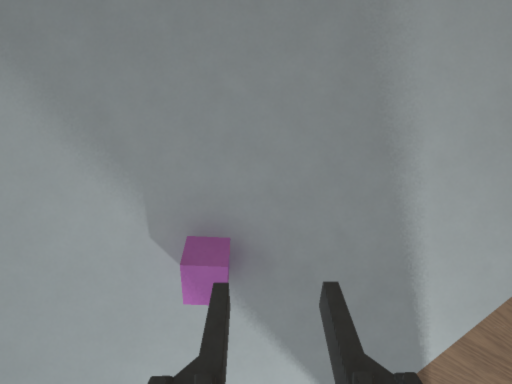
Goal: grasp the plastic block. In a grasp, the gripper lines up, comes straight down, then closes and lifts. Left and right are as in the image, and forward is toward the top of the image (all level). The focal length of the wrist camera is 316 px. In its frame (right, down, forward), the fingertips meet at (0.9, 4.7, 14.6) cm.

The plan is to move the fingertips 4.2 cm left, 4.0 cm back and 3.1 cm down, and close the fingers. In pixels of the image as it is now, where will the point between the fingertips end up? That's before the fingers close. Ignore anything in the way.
(201, 295)

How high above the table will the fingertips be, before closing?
3.1 cm

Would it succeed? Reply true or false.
false

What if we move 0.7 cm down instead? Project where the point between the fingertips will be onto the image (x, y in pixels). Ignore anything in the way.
(274, 282)

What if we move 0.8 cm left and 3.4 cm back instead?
(257, 337)

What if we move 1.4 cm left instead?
(243, 295)

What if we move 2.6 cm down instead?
(272, 254)
